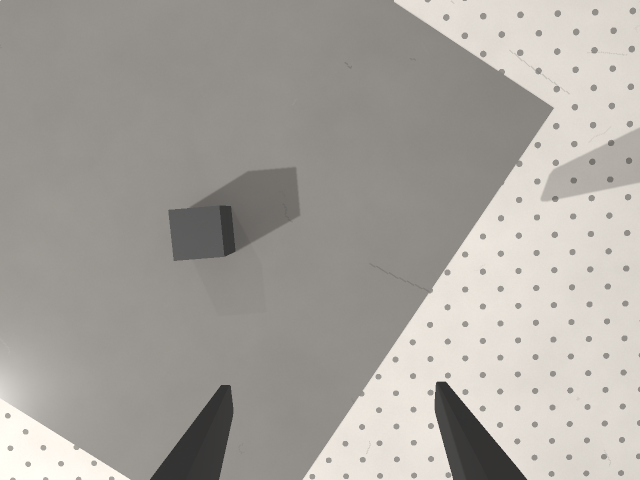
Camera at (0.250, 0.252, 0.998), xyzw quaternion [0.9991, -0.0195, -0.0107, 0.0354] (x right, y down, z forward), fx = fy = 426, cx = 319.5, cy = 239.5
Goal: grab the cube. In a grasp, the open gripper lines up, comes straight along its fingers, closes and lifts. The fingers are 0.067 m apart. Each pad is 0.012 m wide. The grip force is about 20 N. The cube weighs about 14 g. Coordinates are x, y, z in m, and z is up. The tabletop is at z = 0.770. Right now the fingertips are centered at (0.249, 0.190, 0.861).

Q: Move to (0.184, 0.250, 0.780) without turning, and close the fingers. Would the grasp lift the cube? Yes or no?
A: Yes

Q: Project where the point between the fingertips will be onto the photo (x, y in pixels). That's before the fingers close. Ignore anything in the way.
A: (200, 218)

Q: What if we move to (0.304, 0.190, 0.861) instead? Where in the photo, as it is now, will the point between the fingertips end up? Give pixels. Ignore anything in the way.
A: (502, 391)

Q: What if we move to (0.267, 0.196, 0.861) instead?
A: (387, 377)

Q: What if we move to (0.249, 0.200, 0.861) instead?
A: (332, 368)

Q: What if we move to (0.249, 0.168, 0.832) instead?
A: (334, 419)

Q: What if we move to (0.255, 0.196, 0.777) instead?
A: (342, 315)

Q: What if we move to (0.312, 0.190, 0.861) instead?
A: (525, 390)

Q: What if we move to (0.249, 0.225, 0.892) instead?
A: (329, 316)

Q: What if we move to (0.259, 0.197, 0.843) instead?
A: (359, 355)
